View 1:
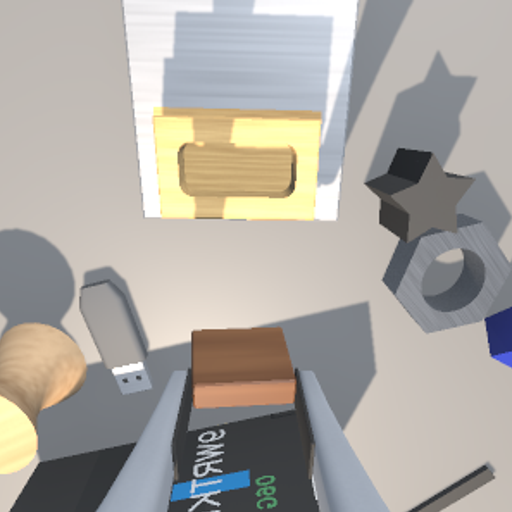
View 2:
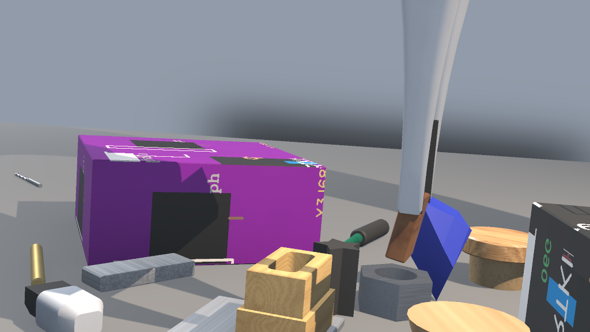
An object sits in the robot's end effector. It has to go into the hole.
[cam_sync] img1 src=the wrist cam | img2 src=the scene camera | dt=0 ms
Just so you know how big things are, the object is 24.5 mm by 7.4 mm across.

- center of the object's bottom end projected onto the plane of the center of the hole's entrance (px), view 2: (396, 278)
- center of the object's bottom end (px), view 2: (399, 255)

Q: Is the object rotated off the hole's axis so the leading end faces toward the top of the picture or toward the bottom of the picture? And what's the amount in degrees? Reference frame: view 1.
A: 10 degrees up

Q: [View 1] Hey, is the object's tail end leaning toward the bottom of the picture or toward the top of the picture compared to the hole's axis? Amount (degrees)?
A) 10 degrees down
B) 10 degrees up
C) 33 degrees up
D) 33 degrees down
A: A
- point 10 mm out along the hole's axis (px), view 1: (237, 174)

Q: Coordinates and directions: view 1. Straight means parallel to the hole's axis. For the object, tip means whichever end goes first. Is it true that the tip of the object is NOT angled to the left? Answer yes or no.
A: no

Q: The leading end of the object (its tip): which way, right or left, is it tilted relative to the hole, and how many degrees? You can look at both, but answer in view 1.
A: Left, 5°
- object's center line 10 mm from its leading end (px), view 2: (406, 229)
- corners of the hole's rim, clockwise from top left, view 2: (265, 268), (288, 251), (316, 255), (295, 273)

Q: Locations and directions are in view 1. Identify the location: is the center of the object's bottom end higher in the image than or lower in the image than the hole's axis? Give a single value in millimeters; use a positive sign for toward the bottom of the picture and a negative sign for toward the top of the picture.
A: 41
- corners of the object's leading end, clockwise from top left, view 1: (193, 330), (280, 327), (279, 347), (194, 350)
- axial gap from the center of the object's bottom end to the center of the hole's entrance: 9 mm
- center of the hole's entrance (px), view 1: (237, 170)
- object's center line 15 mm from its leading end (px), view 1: (241, 371)
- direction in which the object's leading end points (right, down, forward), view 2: [-0.27, 0.96, 0.10]
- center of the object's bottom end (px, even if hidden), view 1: (237, 339)
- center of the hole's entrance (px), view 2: (292, 261)
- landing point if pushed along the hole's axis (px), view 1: (237, 327)
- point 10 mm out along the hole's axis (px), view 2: (294, 236)
